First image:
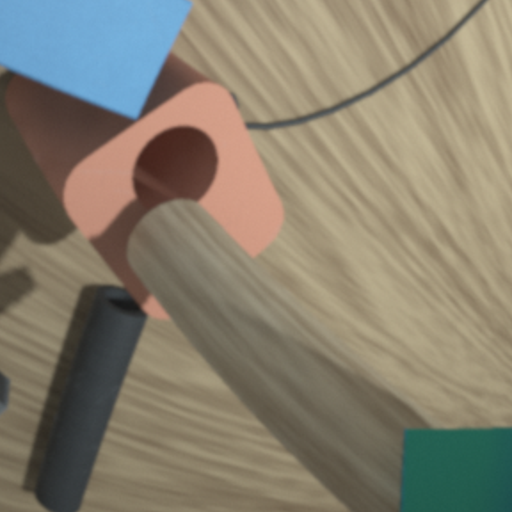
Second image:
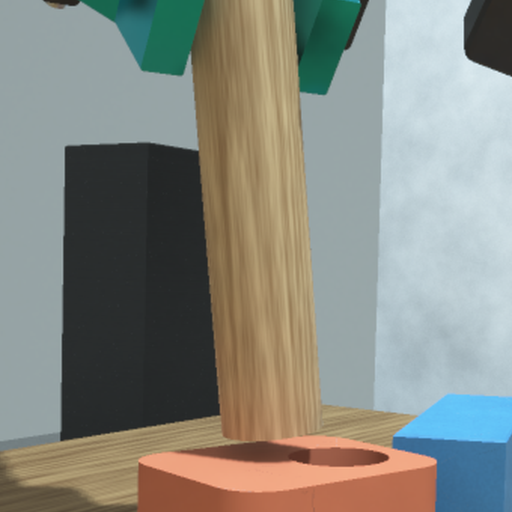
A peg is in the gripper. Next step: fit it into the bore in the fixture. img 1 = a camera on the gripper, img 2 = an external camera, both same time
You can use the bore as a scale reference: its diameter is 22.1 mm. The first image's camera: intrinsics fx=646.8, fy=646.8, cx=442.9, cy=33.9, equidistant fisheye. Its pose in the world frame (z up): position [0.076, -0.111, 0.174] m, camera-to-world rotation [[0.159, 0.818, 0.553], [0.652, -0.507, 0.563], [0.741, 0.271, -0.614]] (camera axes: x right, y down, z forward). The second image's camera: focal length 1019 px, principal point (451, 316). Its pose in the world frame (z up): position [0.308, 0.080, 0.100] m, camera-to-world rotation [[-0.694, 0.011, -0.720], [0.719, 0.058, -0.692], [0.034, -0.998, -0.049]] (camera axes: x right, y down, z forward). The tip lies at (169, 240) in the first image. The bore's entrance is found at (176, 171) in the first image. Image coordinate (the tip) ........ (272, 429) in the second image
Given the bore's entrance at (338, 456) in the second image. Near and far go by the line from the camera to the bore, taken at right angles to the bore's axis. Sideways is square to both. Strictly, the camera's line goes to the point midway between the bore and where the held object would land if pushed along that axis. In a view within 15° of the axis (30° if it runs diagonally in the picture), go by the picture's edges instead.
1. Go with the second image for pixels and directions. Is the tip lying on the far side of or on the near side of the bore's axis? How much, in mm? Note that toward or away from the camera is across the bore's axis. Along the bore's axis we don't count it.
far side, 2.1 mm

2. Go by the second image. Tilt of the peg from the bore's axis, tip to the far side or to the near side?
far side

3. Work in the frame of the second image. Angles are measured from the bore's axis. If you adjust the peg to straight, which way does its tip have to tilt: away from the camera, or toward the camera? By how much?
Toward the camera, 3 degrees

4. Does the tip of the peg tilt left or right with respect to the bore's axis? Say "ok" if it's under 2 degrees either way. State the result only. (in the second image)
right

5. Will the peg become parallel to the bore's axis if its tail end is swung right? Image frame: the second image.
yes

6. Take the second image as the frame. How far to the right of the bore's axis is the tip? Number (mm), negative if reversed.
-14.5

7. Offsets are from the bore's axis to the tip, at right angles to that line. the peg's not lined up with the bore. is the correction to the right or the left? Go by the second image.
to the right
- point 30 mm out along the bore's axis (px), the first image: (248, 237)
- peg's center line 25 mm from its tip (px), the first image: (232, 311)
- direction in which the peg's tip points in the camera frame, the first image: [-0.75, -0.37, 0.56]
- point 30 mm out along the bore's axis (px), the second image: (342, 319)
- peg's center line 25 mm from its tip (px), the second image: (264, 315)
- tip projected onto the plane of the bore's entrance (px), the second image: (272, 454)
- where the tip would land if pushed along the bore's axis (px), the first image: (159, 228)
